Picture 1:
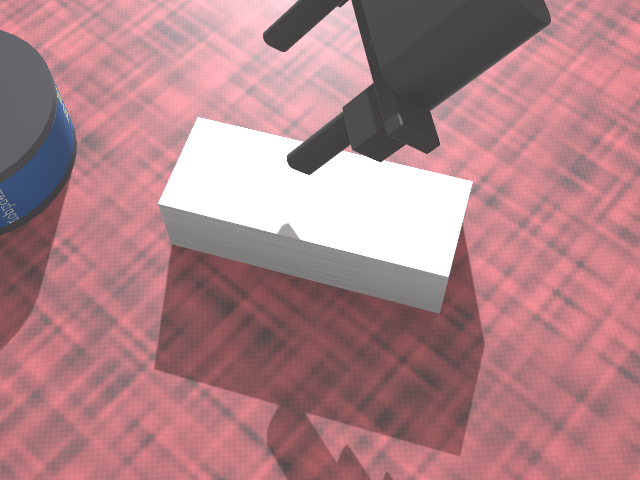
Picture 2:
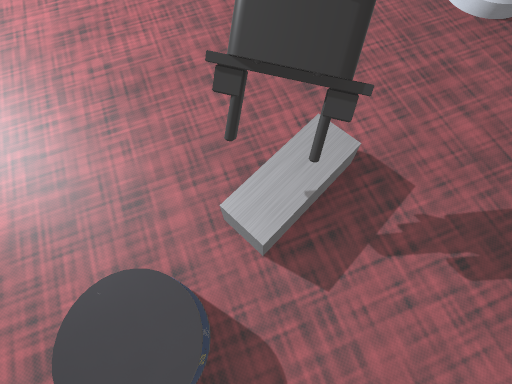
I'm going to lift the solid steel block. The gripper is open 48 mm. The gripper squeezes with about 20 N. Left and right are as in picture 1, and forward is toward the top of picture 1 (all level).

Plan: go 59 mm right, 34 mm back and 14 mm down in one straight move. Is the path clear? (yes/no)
yes
